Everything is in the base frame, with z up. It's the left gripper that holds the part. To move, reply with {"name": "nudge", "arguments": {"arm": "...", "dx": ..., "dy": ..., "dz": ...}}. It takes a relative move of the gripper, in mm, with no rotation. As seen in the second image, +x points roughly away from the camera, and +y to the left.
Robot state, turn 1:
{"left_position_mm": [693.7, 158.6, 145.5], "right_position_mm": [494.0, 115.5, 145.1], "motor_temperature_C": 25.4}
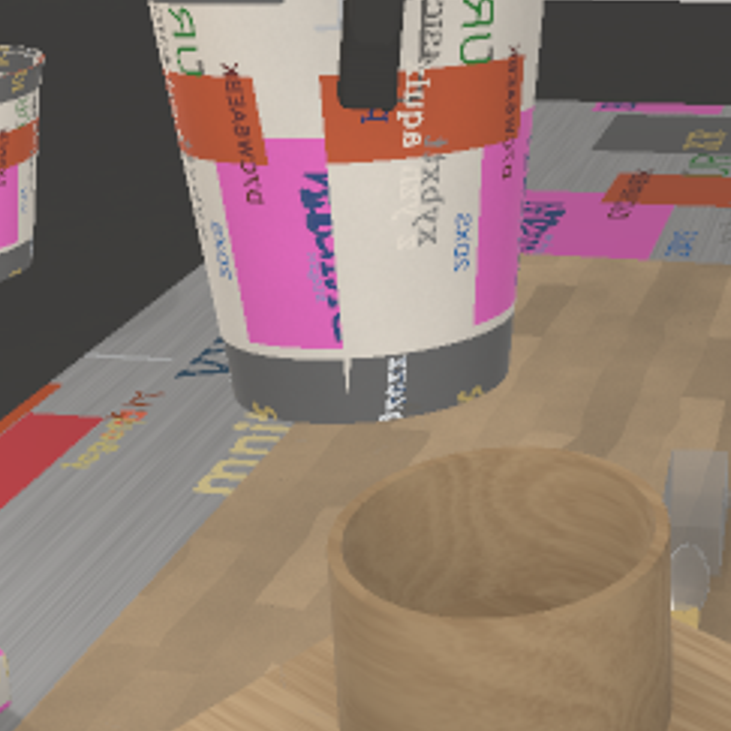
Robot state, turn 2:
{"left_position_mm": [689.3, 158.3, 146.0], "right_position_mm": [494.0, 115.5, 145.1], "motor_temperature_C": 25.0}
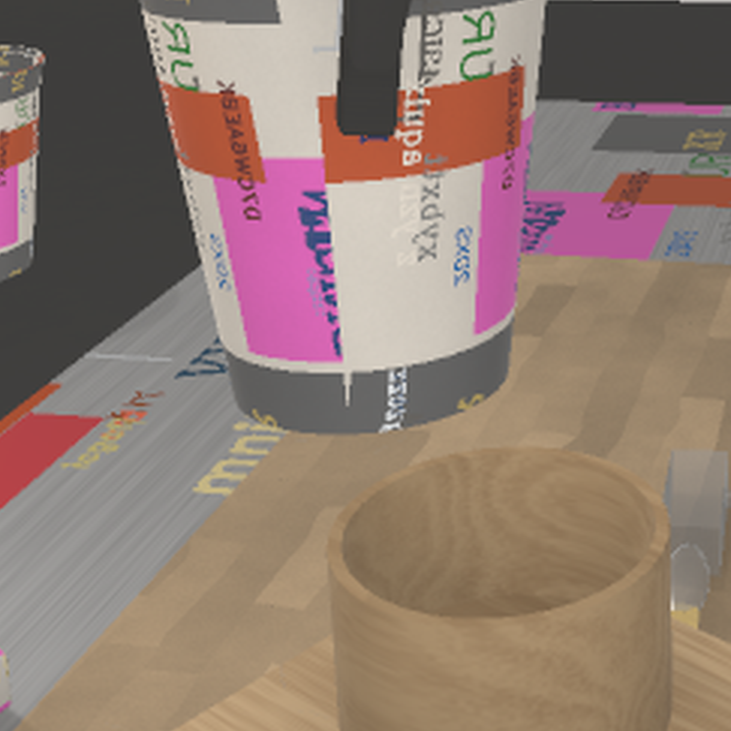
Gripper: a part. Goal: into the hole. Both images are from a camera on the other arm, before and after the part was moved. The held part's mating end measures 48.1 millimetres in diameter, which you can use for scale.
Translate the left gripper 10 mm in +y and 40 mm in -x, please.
{"name": "nudge", "arguments": {"arm": "left", "dx": -40.0, "dy": 10.0, "dz": 0.0}}

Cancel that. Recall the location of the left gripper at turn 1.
[693.7, 158.6, 145.5]

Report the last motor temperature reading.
25.0 C

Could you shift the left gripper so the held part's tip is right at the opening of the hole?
{"name": "nudge", "arguments": {"arm": "left", "dx": -1.9, "dy": -21.5, "dz": -29.5}}
